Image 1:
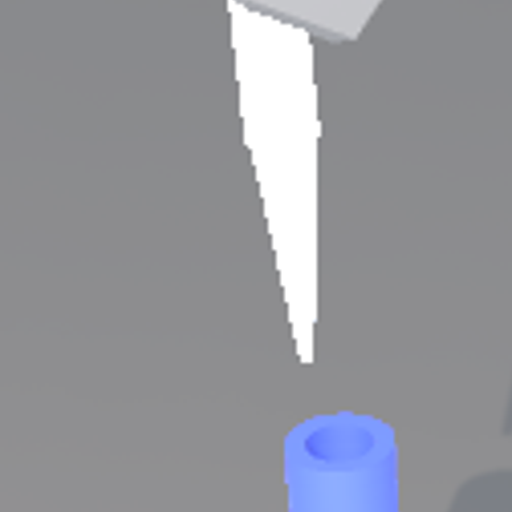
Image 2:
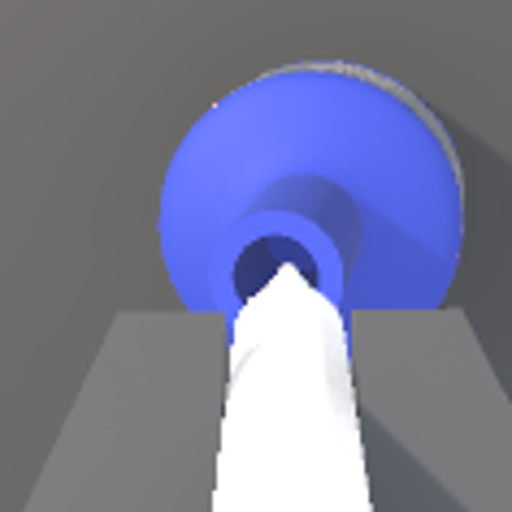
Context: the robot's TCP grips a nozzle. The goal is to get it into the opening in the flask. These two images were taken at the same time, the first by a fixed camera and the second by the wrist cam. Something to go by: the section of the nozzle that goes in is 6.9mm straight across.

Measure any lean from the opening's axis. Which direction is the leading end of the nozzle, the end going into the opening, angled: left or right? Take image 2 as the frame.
left
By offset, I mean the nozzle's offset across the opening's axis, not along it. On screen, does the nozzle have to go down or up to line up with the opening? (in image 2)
Down
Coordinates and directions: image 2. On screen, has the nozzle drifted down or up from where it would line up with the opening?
Up
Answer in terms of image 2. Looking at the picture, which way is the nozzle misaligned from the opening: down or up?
Up
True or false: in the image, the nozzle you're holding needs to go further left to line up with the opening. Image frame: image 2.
True
